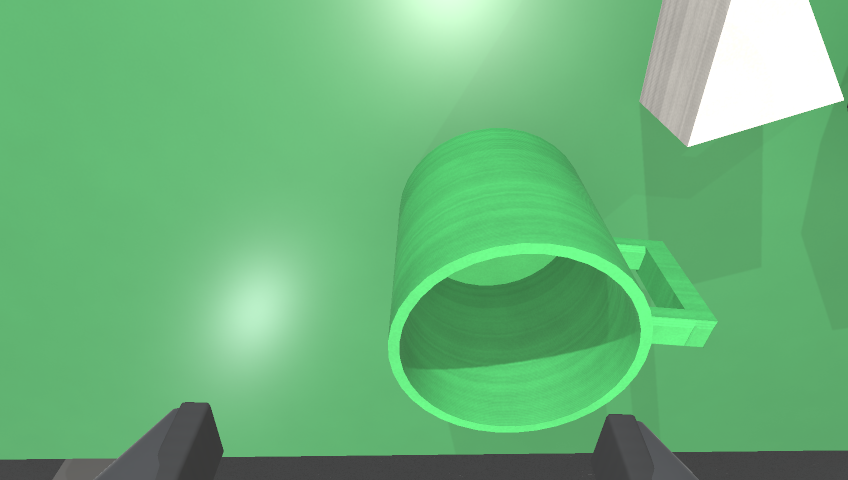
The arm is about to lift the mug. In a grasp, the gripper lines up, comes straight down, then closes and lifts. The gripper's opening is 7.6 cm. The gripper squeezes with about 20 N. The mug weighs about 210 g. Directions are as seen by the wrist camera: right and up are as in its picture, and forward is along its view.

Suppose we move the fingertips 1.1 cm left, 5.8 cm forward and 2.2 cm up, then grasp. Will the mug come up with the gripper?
Yes

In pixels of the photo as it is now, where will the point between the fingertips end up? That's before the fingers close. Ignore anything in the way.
[379, 291]

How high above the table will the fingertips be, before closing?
6.8 cm
